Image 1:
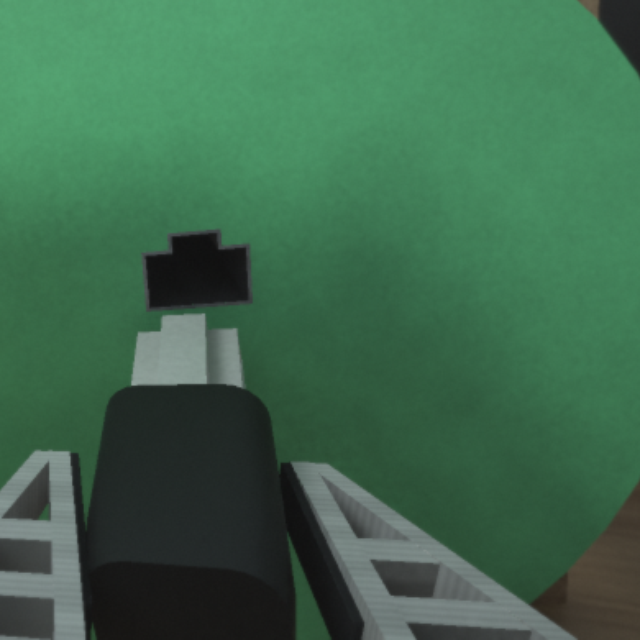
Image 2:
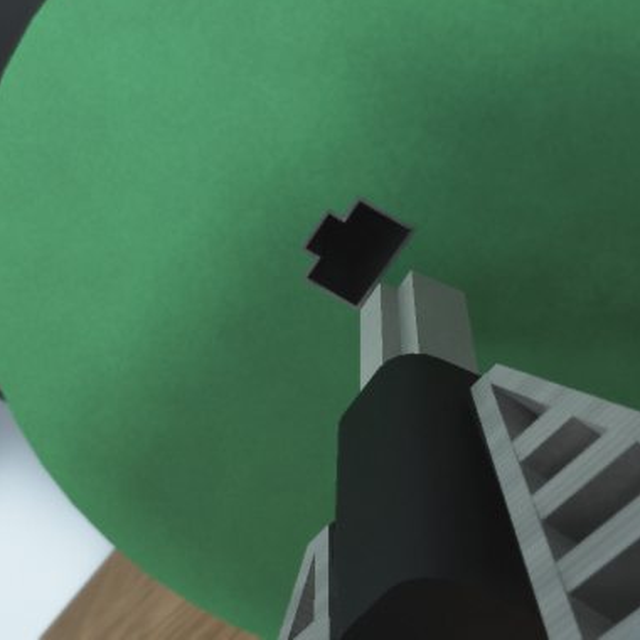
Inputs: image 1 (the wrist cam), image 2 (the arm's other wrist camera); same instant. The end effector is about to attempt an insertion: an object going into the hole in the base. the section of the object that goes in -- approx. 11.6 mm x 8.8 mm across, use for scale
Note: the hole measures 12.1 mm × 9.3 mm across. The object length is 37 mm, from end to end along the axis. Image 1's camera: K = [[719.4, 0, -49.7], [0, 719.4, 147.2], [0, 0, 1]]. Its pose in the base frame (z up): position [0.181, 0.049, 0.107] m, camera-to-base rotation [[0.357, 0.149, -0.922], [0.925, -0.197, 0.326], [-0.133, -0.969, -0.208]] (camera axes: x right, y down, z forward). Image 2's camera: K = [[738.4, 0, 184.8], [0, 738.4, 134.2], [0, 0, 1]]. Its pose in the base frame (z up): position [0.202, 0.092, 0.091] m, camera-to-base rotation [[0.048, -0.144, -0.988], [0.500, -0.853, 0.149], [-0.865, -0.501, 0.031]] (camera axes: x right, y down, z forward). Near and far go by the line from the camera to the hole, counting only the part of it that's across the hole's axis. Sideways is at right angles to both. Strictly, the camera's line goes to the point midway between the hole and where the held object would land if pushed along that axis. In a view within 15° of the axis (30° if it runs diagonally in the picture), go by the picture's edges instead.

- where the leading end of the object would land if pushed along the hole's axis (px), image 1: [185, 341]
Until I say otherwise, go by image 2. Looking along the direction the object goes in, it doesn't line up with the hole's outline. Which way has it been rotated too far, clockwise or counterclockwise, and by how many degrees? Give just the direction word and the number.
counterclockwise 5.3
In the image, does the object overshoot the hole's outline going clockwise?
No.
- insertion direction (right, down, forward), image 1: [0.11, -0.22, 0.97]
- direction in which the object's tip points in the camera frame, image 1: [0.30, -0.33, 0.89]
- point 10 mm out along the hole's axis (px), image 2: [361, 292]
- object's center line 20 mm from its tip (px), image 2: [424, 455]
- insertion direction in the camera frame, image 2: [0.19, -0.26, 0.95]
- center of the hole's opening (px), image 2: [357, 254]
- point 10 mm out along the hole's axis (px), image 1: [217, 313]
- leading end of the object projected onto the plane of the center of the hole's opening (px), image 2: [410, 301]
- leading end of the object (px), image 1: [190, 352]
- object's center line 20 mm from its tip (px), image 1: [188, 470]
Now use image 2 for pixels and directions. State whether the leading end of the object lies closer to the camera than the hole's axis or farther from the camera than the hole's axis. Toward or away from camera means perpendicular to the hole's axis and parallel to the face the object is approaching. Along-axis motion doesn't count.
farther
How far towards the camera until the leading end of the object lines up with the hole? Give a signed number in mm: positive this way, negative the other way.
7.0
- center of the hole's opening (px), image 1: [196, 278]
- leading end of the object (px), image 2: [412, 313]
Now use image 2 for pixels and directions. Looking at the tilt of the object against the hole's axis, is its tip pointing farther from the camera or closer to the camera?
closer
